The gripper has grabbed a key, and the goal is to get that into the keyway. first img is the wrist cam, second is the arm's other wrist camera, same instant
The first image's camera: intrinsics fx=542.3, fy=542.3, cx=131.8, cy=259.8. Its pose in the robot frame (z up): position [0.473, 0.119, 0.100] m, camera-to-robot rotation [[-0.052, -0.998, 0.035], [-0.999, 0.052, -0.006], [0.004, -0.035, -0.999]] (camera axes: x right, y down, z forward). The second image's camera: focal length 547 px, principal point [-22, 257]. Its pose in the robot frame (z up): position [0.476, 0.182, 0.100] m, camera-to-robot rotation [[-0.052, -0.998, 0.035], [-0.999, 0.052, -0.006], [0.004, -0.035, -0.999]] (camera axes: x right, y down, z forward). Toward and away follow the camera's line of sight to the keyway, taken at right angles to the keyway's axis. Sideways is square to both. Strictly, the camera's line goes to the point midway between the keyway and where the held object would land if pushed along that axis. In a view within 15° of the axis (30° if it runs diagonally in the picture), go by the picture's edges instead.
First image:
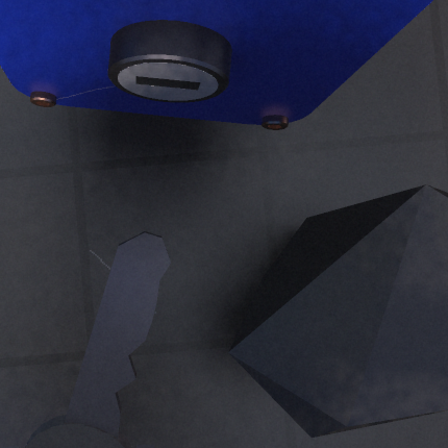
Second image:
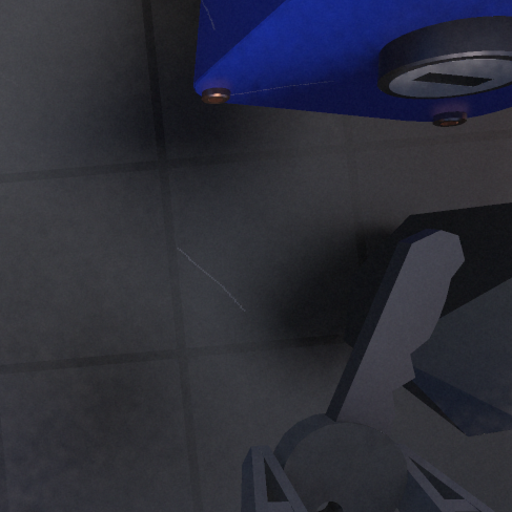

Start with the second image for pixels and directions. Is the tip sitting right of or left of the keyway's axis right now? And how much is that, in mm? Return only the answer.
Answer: right, 0.1 mm

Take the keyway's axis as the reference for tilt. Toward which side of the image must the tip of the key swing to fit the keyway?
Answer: Left

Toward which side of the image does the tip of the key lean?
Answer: Right
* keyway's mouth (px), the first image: [167, 83]
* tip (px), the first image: [153, 234]
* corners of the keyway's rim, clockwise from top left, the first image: [136, 75], [200, 82], [197, 90], [135, 83]
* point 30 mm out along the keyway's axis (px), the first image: [147, 286]
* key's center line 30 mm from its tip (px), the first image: [94, 421]
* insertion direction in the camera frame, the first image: [0.10, -0.99, 0.04]
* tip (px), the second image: [442, 231]
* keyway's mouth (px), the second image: [452, 79]
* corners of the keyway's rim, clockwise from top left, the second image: [411, 80], [429, 72], [494, 78], [474, 86]
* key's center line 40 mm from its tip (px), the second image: [334, 478]
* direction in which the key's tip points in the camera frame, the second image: [0.30, -0.95, -0.14]
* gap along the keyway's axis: 22.4 mm
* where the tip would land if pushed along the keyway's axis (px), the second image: [452, 79]
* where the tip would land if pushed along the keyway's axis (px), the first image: [168, 83]

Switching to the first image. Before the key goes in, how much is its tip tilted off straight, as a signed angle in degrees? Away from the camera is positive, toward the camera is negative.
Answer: -10°

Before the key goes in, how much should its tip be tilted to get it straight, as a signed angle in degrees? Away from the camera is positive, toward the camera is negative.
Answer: +10°
